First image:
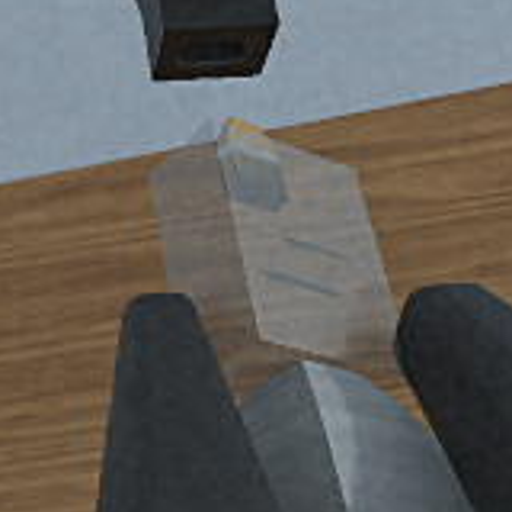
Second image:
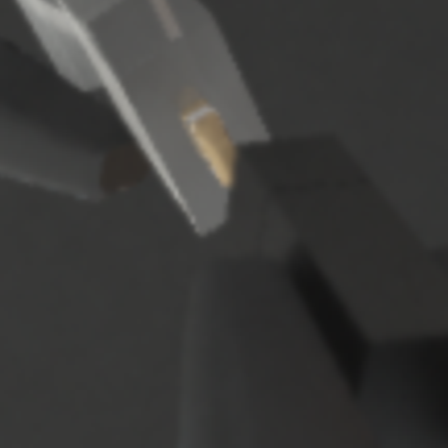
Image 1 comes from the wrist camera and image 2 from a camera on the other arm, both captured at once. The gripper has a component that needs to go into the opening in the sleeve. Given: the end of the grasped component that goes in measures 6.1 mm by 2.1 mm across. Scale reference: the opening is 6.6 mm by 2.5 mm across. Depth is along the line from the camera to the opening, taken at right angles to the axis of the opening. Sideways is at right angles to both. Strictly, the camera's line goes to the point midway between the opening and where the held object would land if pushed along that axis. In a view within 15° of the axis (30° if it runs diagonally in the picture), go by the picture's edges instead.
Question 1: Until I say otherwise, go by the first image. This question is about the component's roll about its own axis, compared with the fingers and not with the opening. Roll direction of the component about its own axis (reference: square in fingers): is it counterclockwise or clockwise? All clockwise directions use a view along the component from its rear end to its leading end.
Clockwise
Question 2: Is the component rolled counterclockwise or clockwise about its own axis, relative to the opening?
Clockwise
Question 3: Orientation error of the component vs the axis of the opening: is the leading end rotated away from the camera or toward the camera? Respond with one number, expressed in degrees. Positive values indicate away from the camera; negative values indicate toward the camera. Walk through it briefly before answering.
If it were straight, the component would be seen about 53° from end-on
It's seen about 51° from end-on
Its rear end leans 53 - 51 = 2° toward the camera, so its leading end points away from the camera
Final answer: 2
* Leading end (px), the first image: (240, 125)
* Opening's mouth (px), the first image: (213, 53)
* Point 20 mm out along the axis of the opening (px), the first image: (244, 221)
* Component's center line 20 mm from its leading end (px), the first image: (282, 301)
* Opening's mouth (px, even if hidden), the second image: (272, 208)
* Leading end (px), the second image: (232, 165)
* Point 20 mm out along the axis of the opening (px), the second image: (194, 90)
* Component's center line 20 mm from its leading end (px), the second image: (154, 66)
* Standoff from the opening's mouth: 9.0 mm
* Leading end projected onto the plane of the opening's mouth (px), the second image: (270, 223)
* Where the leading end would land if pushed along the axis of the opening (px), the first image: (226, 53)
